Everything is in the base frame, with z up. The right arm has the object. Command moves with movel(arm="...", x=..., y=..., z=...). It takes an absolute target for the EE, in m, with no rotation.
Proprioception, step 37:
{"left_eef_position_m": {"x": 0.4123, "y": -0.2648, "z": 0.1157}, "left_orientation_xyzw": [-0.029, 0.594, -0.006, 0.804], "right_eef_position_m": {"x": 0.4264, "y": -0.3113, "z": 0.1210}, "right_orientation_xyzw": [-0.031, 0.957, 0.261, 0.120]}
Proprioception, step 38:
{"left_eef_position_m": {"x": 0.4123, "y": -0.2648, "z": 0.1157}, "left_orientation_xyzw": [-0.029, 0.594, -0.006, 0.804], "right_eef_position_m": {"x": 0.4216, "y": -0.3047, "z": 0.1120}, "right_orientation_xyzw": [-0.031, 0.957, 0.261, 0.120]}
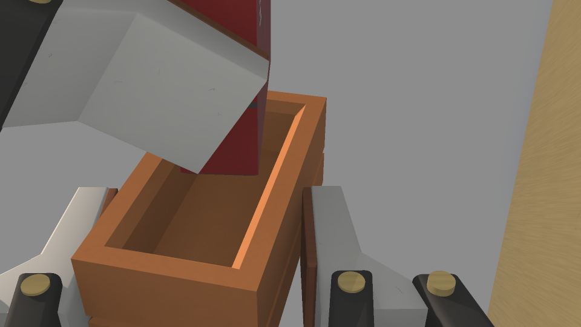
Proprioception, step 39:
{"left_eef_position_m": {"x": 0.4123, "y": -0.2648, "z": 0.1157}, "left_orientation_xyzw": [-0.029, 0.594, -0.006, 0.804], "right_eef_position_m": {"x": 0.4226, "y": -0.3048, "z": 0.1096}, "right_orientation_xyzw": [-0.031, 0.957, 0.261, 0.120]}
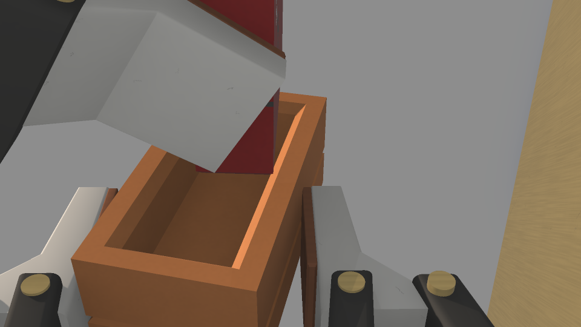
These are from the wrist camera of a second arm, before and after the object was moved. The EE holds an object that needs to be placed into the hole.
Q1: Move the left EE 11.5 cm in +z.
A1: movel(arm="left", x=0.4123, y=-0.2648, z=0.2307)
